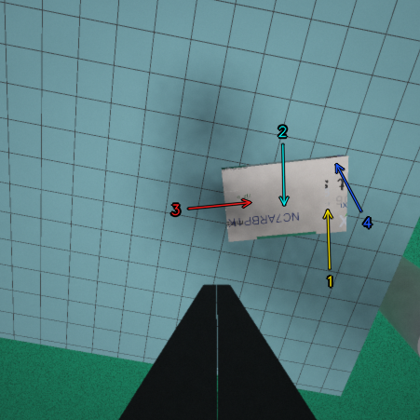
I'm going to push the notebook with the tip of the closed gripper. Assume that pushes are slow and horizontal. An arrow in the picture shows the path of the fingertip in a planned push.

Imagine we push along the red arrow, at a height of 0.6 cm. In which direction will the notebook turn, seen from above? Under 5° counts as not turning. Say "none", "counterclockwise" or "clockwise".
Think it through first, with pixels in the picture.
The push goes from (188, 208) to (250, 202).
In the picture, it goes mostly right.
The center of mass is at (284, 199).
The push's line passes through the center of mass.
Pushing right, through the center of mass, slides it with almost no turn.
Answer: none
